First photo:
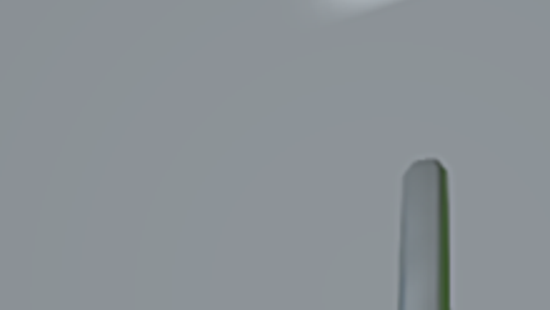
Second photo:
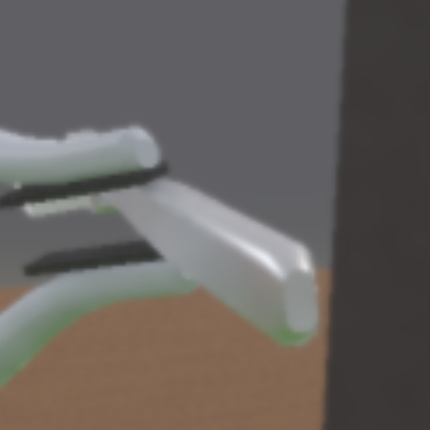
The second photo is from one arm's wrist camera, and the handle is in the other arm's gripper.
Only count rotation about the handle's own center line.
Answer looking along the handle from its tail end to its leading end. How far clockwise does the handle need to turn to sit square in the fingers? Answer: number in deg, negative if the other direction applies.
14
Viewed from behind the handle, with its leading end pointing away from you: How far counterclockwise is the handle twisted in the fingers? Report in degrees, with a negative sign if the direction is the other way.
14
